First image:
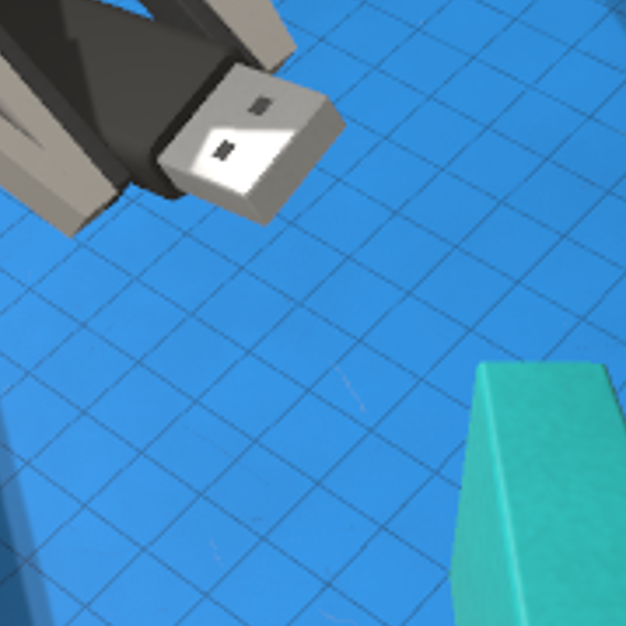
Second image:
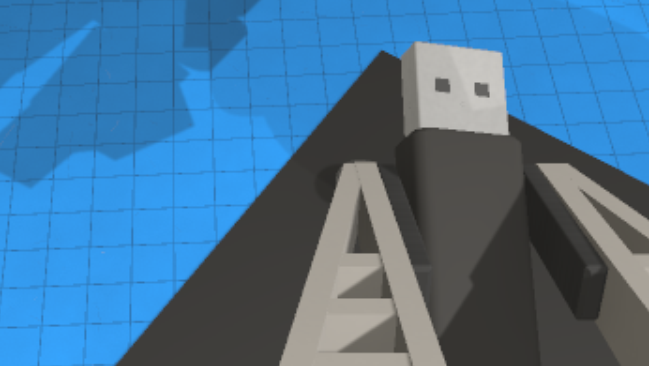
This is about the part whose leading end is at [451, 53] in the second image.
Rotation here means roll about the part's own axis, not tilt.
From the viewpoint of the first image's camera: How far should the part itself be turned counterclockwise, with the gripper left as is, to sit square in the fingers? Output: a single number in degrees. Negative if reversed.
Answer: -14
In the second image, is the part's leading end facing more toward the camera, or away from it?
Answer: away
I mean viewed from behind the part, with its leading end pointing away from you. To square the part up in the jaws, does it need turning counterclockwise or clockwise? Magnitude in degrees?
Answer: counterclockwise, 14 deg
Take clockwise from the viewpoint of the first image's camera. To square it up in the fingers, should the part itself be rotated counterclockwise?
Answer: no
